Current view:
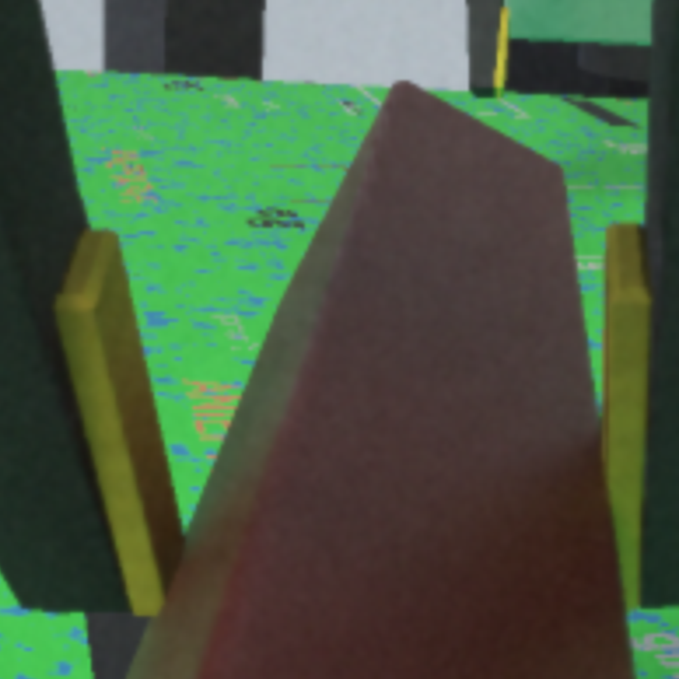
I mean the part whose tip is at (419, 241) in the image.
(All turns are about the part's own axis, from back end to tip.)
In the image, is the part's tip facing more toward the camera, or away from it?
Away
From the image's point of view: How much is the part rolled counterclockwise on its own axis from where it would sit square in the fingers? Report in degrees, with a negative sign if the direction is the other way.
-30.0
